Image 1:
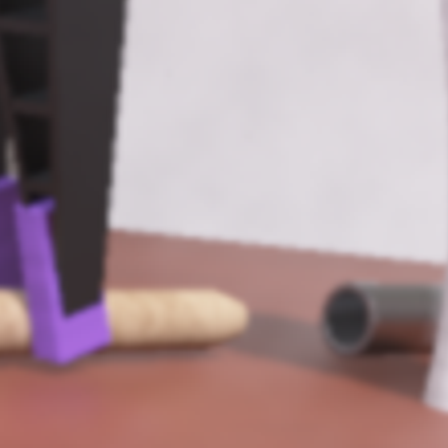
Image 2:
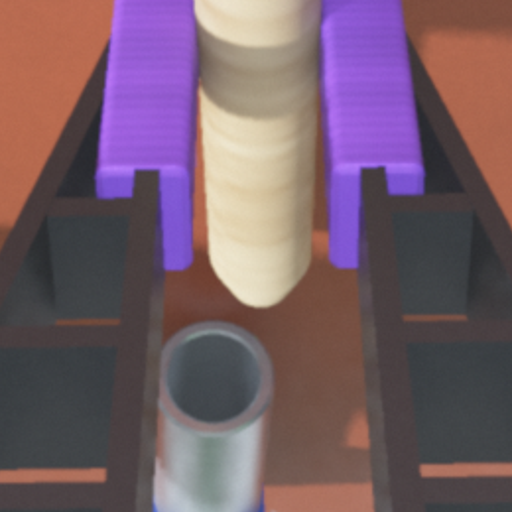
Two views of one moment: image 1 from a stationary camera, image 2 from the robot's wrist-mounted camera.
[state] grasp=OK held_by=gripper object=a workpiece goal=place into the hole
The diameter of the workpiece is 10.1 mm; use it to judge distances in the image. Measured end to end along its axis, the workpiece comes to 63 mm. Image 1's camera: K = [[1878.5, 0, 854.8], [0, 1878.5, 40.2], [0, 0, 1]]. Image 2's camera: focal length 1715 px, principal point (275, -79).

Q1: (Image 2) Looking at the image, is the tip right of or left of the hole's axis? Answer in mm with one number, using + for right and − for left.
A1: 4
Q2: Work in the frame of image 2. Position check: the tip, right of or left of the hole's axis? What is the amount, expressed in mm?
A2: 4 mm right
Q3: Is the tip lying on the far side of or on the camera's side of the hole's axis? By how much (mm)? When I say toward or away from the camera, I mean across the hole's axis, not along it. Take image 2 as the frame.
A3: 1 mm to the far side
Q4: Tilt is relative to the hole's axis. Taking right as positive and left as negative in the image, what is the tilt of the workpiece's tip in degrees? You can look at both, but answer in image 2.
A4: 3°
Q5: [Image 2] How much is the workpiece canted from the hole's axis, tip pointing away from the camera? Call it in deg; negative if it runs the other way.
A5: 0
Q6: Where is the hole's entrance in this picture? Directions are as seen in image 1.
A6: (346, 319)
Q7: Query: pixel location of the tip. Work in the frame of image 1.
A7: (232, 319)
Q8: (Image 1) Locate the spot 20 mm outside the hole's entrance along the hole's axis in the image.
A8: (266, 319)
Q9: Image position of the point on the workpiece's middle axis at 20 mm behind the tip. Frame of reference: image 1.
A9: (145, 321)
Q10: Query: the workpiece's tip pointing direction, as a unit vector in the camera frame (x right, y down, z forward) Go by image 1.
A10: [0.43, 0.12, 0.89]
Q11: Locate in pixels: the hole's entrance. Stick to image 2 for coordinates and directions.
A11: (213, 376)
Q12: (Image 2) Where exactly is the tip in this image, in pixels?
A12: (261, 276)
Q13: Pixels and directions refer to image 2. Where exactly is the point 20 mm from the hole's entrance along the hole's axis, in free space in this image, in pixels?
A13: (217, 297)
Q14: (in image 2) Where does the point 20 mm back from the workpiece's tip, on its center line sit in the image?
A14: (260, 179)
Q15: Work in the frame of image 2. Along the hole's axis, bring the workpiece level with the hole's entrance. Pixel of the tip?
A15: (252, 371)
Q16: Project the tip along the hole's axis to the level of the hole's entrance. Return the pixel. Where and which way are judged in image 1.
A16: (328, 318)
